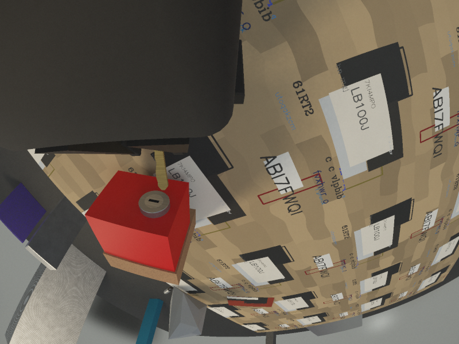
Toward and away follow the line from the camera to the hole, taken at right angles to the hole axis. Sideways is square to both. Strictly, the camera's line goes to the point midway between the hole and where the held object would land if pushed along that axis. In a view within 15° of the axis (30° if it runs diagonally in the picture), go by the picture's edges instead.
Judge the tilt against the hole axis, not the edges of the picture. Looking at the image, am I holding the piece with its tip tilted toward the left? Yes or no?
No
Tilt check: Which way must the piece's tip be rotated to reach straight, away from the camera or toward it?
The tip must be rotated 8° away from the camera.
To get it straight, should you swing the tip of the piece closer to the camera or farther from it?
farther
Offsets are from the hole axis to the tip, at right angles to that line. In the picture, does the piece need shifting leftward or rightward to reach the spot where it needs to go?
It needs shifting leftward.
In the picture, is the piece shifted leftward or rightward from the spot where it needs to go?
It's shifted rightward.
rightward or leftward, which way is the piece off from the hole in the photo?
rightward
